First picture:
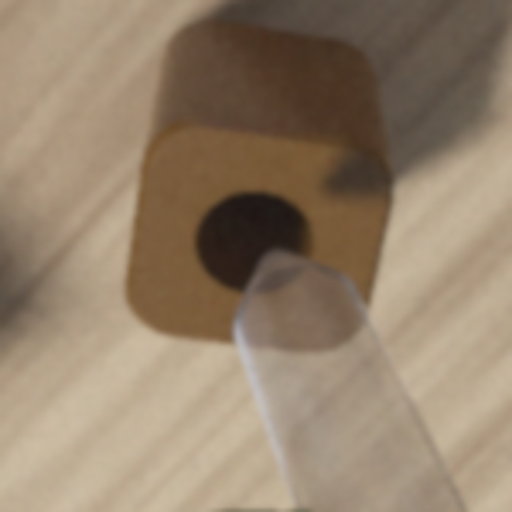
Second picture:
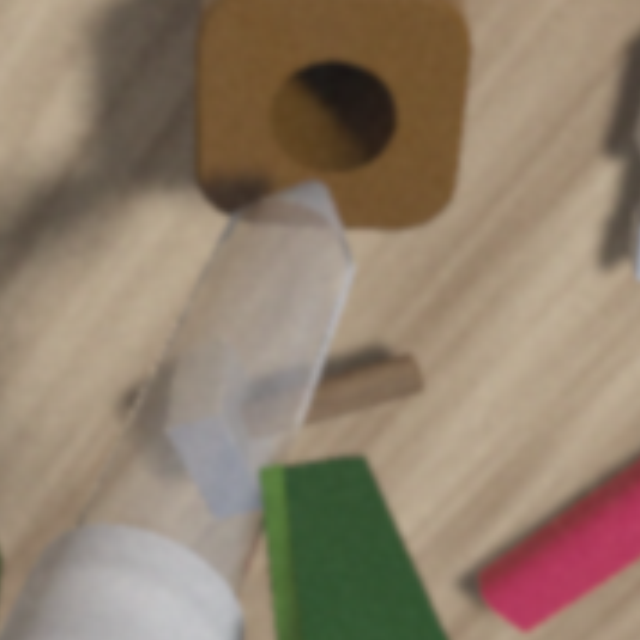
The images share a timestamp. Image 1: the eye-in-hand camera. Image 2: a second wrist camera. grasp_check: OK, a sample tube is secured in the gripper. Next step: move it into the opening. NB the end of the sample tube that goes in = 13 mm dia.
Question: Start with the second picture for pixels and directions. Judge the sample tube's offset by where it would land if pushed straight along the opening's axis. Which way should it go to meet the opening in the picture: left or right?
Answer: Right
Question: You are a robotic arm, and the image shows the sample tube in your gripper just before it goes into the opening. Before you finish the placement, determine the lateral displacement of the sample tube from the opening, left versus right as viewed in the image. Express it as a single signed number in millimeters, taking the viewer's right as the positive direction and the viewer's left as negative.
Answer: -1.9 mm
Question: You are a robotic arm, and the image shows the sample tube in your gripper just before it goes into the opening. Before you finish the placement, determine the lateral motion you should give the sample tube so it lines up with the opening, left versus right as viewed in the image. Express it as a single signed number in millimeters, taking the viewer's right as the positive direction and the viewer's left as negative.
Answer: +1.9 mm
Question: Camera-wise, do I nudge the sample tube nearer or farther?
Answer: nearer
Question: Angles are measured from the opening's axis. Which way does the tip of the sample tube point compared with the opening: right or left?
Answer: Right
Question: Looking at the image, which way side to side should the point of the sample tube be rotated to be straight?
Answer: Left
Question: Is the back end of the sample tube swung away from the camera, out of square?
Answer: Yes
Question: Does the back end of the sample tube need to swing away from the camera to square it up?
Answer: No
